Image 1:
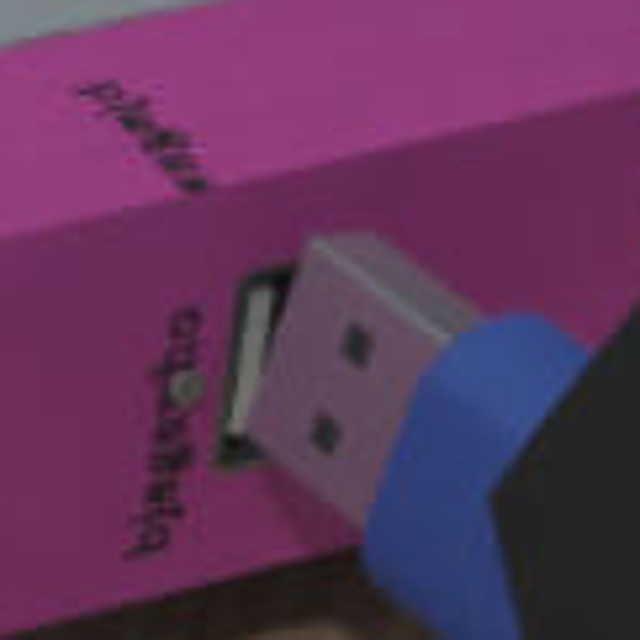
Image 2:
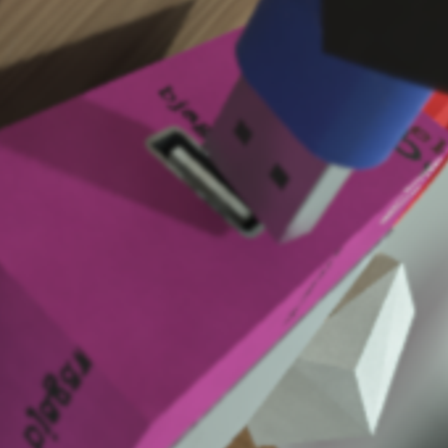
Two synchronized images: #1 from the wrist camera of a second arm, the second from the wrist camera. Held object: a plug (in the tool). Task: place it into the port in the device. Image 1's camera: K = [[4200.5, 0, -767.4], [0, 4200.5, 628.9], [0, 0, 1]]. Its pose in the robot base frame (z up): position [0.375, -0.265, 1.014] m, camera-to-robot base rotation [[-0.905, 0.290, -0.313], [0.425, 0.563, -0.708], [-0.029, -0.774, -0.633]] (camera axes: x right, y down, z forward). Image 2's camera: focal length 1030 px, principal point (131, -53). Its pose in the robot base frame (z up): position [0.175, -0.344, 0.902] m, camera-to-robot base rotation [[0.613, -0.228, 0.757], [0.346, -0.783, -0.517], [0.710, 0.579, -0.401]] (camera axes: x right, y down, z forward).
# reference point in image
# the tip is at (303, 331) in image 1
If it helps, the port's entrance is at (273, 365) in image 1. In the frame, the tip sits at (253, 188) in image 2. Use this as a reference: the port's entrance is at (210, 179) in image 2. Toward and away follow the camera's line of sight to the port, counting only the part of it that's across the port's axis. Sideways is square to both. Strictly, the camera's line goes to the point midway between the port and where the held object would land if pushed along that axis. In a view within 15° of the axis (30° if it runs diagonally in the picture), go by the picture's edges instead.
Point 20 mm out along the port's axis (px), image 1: (478, 580)
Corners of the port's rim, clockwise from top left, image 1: (246, 279), (330, 259), (299, 448), (218, 468)
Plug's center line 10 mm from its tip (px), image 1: (428, 427)
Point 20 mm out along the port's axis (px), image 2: (311, 18)
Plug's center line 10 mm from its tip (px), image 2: (298, 116)
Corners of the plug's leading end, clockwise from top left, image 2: (198, 147), (232, 136), (310, 232), (276, 246)
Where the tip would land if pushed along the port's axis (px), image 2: (241, 206)
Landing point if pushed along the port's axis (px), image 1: (280, 307)
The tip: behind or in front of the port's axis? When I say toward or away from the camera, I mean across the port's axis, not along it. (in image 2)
In front
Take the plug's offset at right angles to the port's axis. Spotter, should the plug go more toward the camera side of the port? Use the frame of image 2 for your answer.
No
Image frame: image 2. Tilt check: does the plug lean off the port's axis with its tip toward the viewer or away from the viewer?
Away
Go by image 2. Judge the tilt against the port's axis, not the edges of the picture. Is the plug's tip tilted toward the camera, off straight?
No.
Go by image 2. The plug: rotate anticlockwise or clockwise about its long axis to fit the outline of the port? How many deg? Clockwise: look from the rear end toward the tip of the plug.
13.3 degrees anticlockwise
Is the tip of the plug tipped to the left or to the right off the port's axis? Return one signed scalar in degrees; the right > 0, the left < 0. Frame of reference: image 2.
1.4
